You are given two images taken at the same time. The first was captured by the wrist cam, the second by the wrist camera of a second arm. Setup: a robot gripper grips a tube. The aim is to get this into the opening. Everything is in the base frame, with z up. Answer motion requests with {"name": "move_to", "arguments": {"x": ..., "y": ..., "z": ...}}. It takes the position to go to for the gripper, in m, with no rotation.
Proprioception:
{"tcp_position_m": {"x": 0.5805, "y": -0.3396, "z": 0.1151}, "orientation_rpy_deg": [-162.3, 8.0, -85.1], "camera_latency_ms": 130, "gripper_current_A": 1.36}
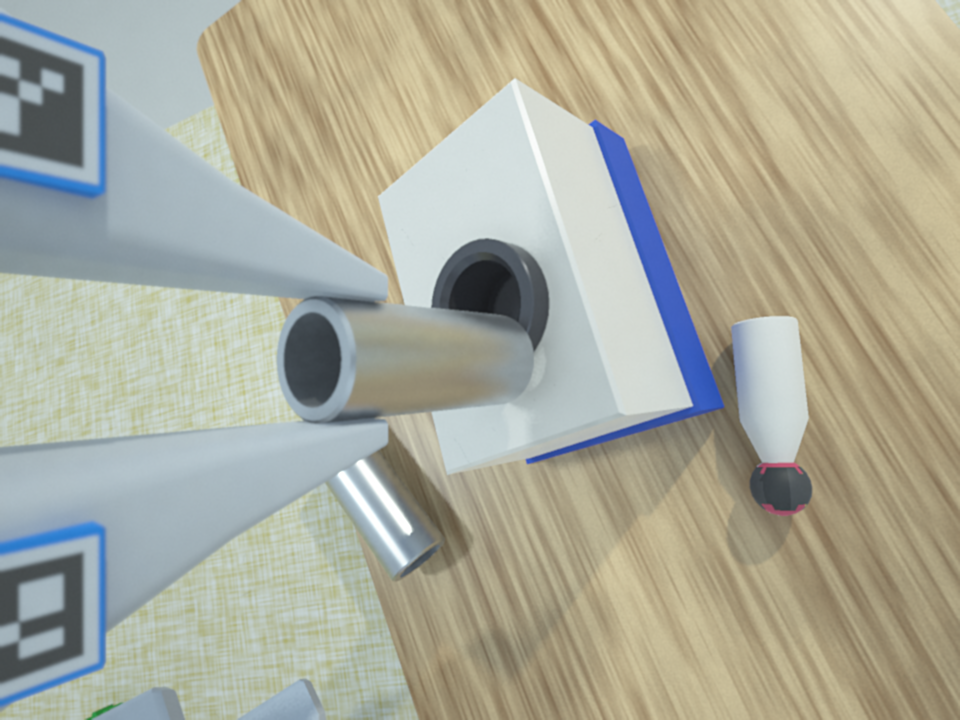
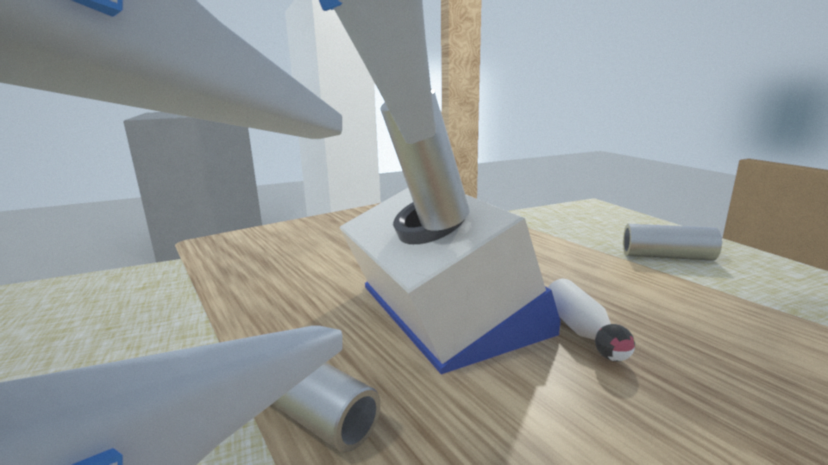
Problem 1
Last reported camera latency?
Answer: 130 ms
